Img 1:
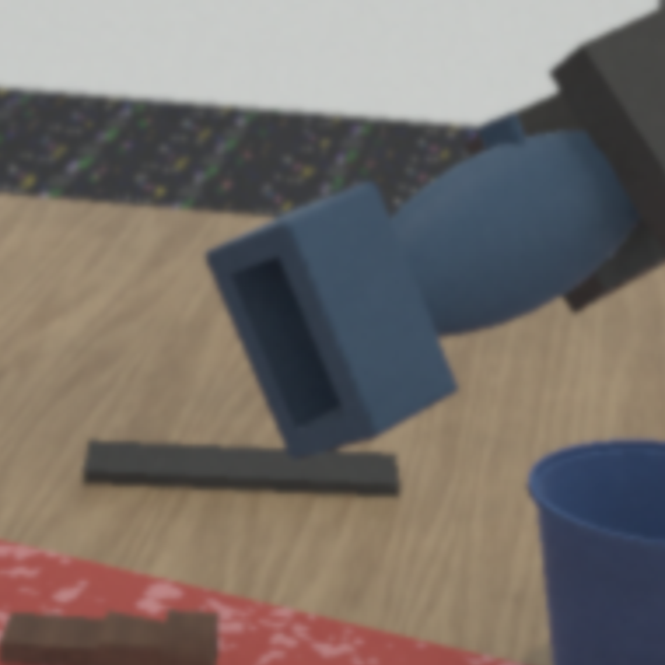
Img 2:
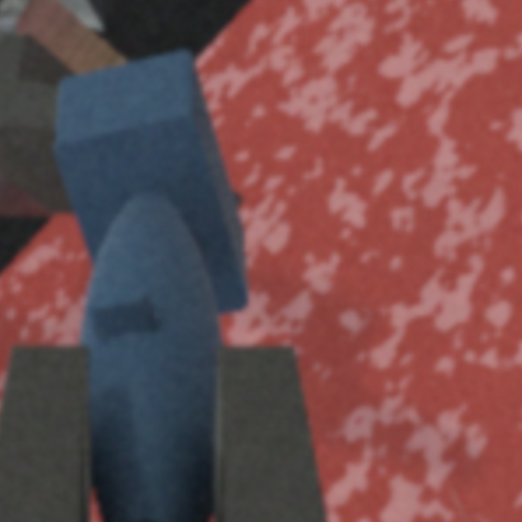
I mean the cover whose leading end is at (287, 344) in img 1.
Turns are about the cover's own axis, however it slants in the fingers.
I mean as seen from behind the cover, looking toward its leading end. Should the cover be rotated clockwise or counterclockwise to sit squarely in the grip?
clockwise

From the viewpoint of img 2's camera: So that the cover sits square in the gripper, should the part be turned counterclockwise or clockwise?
clockwise

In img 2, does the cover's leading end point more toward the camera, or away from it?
away

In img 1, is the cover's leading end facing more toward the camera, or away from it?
toward
